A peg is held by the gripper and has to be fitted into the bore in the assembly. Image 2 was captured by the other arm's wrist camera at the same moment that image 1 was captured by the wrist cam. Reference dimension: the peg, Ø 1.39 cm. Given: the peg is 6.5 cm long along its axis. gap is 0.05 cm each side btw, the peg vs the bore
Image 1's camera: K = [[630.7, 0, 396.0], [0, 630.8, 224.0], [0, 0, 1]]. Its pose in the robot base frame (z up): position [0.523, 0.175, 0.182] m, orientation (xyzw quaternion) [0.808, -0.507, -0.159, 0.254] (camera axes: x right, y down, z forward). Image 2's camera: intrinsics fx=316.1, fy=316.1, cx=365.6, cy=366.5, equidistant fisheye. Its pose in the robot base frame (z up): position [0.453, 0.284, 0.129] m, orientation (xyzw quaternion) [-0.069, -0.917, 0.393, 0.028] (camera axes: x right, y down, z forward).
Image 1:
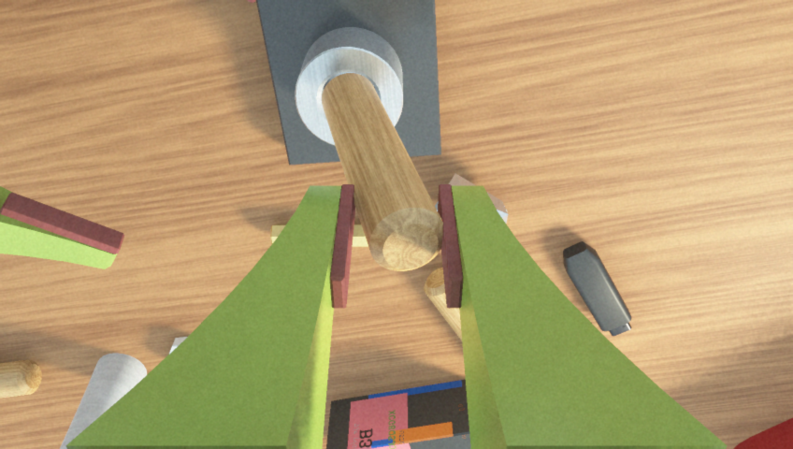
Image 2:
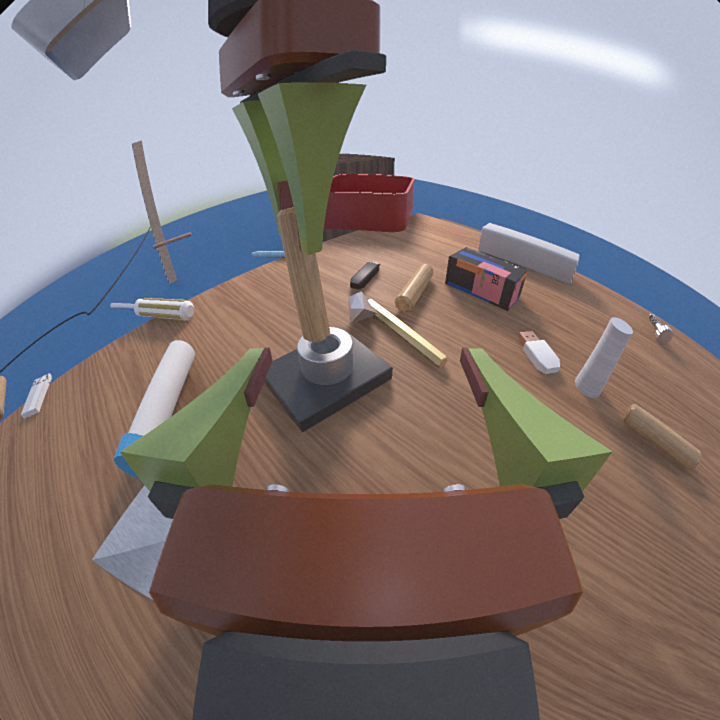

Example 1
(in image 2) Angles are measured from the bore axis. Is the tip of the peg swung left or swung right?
It's swung right.
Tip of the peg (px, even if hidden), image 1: [347, 95]
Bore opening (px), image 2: [324, 343]
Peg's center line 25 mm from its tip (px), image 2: [307, 290]
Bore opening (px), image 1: [349, 100]

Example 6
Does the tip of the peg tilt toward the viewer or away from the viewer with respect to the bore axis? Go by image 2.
Toward

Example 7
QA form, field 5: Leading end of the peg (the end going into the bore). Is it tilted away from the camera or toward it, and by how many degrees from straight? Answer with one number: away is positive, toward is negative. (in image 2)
-13°
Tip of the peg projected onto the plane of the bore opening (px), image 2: [318, 345]
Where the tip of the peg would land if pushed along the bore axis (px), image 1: [348, 88]
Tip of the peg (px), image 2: [317, 337]

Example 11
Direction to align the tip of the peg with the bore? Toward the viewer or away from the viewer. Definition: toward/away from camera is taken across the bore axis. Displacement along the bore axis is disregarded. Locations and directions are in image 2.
Away

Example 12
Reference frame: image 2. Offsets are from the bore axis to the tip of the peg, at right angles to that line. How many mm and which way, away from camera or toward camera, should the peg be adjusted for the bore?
1.3 mm away from the camera.
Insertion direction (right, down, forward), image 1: [0.00, -0.57, 0.82]
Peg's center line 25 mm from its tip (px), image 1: [366, 141]
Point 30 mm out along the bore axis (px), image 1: [340, 155]
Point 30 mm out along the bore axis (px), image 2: [319, 292]

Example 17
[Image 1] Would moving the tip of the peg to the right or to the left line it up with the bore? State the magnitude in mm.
Right, 0.5 mm
